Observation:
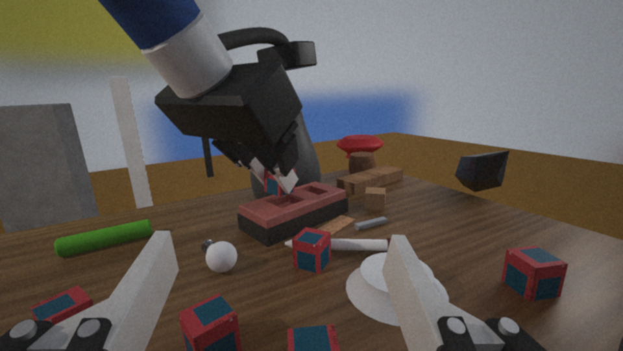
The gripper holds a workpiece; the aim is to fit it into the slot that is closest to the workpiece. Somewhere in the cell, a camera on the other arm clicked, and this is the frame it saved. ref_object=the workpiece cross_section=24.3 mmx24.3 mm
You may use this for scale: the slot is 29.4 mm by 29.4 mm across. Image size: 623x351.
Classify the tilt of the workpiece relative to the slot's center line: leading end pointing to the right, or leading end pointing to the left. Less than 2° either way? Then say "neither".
Left

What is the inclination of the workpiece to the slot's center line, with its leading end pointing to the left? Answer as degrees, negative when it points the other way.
5.1

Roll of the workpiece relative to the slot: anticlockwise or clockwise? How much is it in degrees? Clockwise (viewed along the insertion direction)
10.0° anticlockwise

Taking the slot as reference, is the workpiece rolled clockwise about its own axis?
No

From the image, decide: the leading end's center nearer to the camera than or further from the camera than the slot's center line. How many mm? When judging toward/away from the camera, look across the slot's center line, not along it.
Can't tell exactly from this view: probably between 2 mm further and 15 mm further. I'd look again from closer, or from another side.

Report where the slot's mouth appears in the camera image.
(284, 199)

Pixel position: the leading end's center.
(279, 191)

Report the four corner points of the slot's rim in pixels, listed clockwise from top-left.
(266, 200), (287, 193), (303, 199), (282, 207)

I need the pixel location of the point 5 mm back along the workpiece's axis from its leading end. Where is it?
(279, 187)

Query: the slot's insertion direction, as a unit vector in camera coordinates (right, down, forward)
[0.04, 0.96, 0.28]

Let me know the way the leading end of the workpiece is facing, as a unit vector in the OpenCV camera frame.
[-0.05, 0.96, 0.28]

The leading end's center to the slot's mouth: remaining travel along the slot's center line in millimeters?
8 mm

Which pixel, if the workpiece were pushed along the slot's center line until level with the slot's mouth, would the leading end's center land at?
(279, 198)

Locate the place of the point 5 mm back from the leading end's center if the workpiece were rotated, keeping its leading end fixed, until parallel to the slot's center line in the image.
(279, 187)

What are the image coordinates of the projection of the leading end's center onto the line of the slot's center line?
(284, 193)
